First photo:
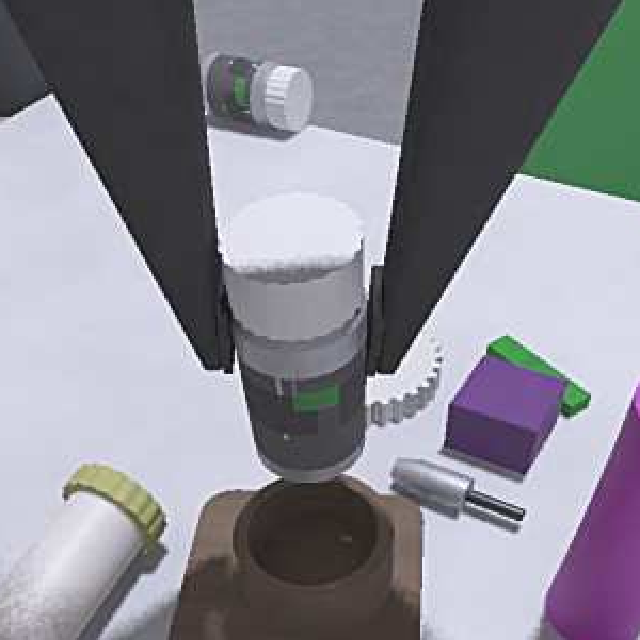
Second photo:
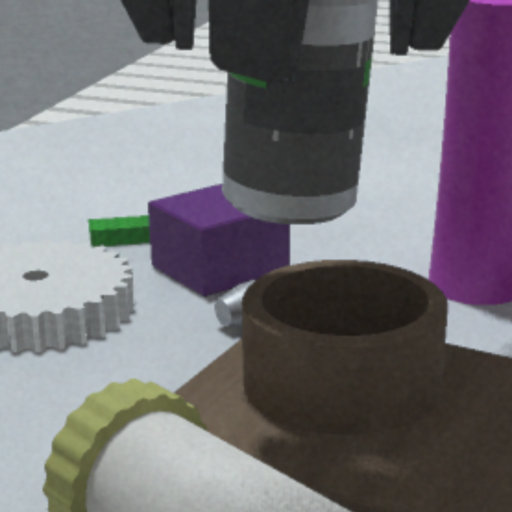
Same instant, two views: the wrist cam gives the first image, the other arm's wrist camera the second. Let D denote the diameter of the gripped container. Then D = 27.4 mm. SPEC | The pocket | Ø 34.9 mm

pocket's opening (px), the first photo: (312, 530)
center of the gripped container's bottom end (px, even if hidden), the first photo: (310, 444)
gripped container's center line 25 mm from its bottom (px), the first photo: (303, 367)
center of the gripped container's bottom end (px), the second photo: (288, 203)
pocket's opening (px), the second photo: (344, 298)
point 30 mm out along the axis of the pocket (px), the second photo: (348, 157)
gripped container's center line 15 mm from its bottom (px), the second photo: (294, 130)
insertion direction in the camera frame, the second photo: [0.00, 0.86, 0.51]
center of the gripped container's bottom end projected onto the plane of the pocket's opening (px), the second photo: (288, 287)
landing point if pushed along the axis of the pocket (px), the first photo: (316, 492)
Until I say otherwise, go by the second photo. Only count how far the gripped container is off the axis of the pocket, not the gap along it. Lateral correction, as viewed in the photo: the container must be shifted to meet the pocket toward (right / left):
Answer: Right
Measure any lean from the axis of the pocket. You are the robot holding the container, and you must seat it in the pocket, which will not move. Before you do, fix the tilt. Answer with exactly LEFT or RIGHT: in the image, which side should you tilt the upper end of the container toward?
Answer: LEFT
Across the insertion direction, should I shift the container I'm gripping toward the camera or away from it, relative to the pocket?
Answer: I should shift it toward the camera.
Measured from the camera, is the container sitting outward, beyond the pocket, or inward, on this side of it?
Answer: Outward
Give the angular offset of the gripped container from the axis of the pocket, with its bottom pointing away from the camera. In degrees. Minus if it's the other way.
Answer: 0
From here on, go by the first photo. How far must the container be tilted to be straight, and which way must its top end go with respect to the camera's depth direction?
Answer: 4 degrees, top end away from the camera
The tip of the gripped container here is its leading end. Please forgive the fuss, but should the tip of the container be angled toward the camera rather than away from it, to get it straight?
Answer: Yes
